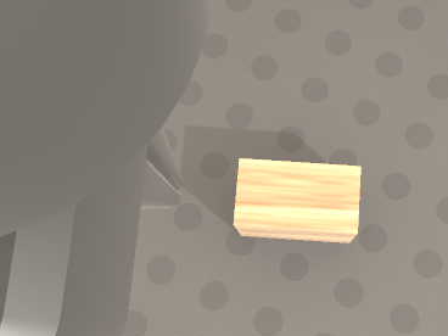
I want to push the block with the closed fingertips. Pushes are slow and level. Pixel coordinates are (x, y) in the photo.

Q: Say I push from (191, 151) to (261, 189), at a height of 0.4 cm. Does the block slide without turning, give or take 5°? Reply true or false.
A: true
